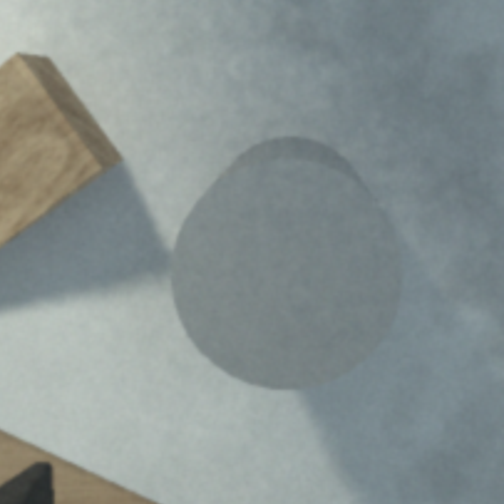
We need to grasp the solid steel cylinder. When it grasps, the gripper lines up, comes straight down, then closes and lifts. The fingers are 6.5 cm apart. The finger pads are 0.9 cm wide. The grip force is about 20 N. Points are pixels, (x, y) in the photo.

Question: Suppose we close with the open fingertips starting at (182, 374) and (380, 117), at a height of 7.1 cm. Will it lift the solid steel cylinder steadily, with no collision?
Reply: Yes.
